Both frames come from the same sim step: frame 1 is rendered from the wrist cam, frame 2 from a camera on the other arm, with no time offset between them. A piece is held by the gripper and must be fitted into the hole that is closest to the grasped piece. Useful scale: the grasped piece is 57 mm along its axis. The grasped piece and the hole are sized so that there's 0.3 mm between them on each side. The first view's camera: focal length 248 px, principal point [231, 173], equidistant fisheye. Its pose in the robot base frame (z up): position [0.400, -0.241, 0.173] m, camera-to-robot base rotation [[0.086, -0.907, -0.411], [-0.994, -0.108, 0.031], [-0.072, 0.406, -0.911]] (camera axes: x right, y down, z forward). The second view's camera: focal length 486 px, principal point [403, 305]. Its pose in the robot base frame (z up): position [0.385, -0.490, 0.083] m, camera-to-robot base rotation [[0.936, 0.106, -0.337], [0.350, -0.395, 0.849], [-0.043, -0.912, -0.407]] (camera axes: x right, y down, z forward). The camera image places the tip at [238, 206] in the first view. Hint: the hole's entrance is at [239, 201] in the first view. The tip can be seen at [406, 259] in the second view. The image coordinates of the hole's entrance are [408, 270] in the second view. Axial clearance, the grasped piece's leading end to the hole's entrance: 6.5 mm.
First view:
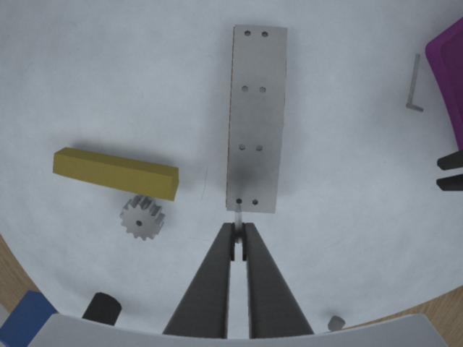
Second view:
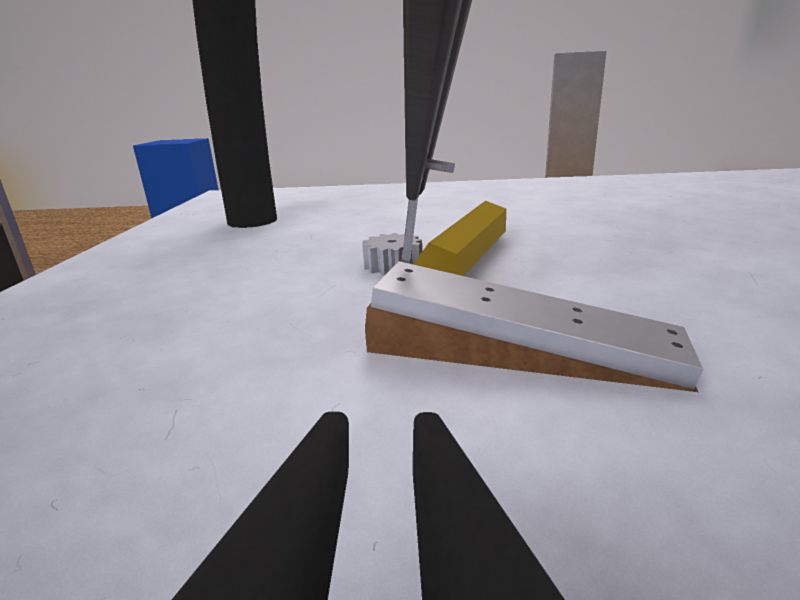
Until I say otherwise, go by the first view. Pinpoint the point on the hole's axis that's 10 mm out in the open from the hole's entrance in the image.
[238, 205]
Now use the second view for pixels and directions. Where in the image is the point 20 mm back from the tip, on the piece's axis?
[410, 225]
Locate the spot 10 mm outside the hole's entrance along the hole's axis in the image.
[410, 254]
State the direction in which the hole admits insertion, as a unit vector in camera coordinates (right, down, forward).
[-0.12, 0.89, 0.45]
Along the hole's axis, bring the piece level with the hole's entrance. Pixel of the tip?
[404, 269]
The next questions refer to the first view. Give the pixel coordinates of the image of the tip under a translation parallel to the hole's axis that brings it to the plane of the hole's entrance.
[238, 203]
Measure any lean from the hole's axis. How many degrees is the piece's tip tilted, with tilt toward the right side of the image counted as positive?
-2°
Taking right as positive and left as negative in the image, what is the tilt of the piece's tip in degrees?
-2°
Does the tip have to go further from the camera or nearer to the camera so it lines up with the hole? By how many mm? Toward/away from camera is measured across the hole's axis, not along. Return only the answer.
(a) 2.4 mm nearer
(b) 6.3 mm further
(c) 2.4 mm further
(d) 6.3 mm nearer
a
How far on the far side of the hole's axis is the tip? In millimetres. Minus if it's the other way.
2.4
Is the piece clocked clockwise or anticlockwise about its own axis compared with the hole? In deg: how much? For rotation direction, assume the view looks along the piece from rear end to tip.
Hard to tell from this view: somewhere between 5° clockwise and 35° anticlockwise. I'd look again from closer, or from another side.
